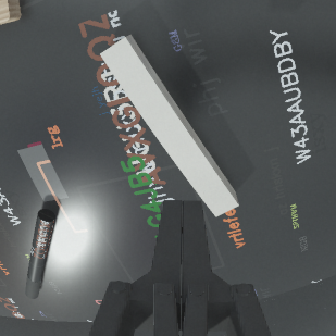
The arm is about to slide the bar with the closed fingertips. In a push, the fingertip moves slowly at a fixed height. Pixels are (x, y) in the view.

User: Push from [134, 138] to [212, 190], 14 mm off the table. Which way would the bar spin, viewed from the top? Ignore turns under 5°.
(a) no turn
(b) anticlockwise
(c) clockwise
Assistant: b
